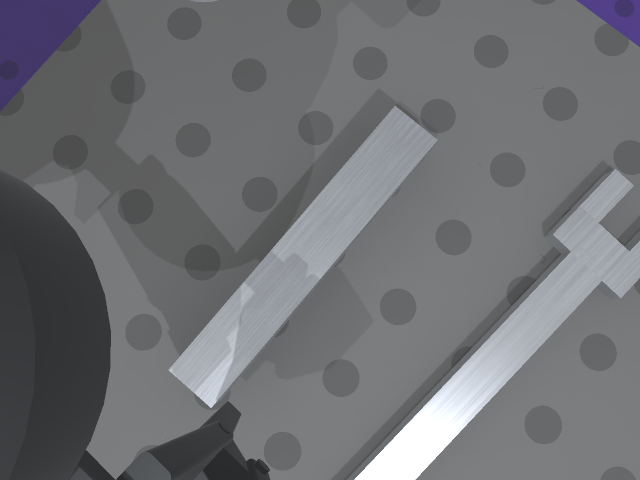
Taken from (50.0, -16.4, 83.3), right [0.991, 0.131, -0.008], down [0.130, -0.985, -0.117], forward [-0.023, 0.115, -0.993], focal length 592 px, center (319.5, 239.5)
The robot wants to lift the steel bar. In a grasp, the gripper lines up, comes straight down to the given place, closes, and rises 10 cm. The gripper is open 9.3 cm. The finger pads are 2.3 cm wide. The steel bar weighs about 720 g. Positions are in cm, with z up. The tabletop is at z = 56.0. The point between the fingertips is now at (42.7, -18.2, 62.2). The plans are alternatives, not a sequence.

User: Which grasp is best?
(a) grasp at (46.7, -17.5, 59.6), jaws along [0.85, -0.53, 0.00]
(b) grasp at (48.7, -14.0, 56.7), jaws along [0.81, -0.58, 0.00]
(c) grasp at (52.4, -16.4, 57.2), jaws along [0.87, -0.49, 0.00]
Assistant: (b)
